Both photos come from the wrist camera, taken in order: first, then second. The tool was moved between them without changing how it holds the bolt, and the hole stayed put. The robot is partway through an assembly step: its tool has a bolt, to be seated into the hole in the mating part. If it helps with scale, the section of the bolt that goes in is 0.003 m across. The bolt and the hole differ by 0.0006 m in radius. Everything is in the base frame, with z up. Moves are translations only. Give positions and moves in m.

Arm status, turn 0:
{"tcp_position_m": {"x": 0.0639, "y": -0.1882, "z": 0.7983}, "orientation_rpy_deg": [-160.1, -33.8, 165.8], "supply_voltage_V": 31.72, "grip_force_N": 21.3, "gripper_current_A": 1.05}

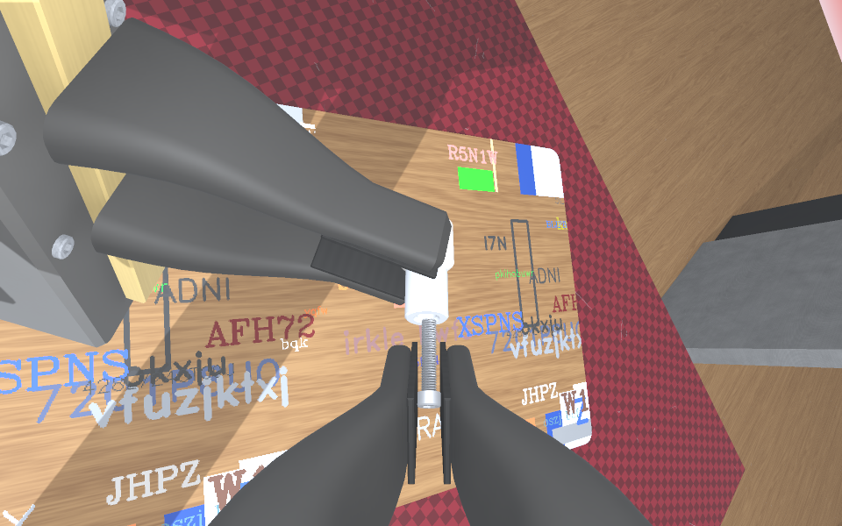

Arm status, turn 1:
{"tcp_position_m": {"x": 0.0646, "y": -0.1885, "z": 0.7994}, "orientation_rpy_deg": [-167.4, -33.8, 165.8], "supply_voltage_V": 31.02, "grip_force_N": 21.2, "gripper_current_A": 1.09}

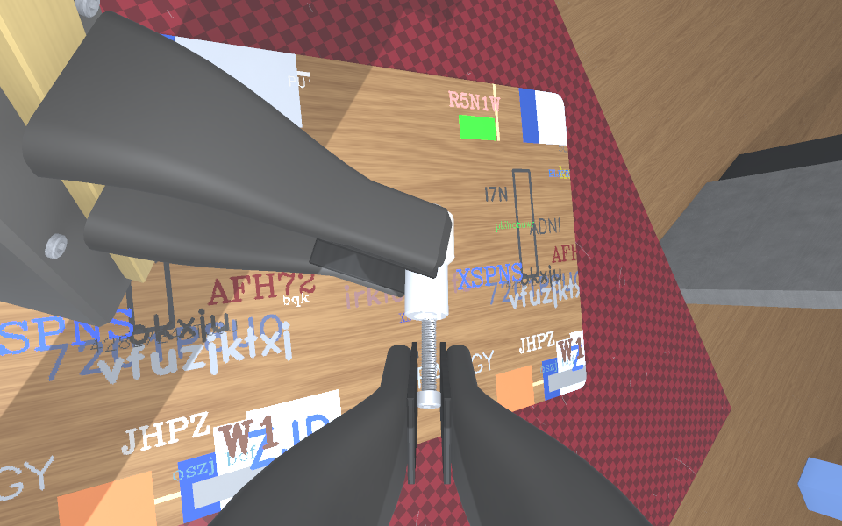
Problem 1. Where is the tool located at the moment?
{"x": 0.0646, "y": -0.1885, "z": 0.7994}
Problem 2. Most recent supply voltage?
31.02 V
